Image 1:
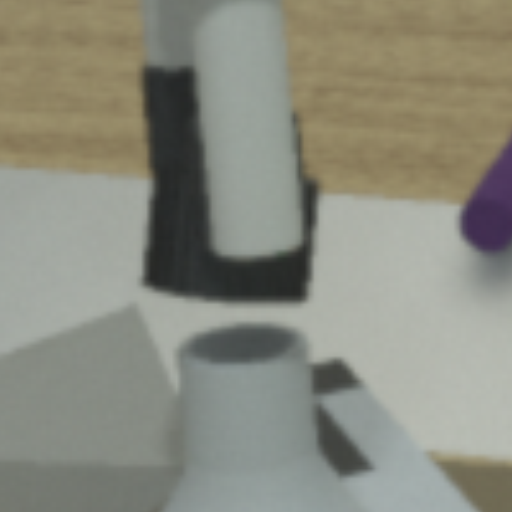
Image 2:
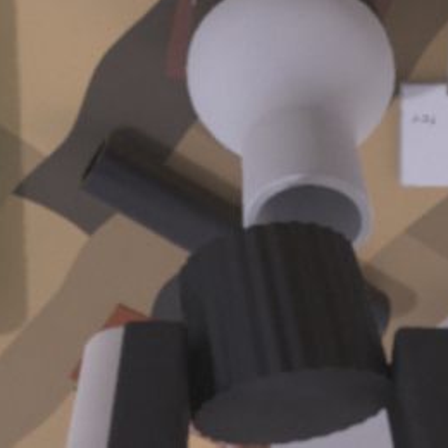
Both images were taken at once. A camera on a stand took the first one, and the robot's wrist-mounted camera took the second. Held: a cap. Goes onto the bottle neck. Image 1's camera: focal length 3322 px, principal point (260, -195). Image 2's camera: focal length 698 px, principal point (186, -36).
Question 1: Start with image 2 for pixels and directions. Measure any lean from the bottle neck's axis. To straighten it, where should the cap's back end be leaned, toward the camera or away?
It should be leaned toward the camera.
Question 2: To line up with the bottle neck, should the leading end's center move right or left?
right
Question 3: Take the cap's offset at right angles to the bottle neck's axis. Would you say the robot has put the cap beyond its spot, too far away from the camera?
No
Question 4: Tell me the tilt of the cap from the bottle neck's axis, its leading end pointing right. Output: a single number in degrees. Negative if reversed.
-7.1
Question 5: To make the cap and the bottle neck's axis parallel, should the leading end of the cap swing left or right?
right
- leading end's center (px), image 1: (225, 291)
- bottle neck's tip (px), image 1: (242, 344)
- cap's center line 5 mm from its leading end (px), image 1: (228, 262)
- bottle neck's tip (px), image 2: (308, 223)
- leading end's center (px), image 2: (266, 268)
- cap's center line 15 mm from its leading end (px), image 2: (286, 369)
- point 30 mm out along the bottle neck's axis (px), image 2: (330, 391)
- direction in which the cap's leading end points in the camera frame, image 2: [-0.10, -0.64, 0.77]
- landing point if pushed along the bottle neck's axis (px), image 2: (263, 208)
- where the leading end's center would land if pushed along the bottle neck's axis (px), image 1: (231, 362)
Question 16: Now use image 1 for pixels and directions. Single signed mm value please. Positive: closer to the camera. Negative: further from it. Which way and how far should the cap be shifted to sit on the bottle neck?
-8.6
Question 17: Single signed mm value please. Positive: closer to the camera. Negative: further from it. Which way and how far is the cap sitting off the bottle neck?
8.6
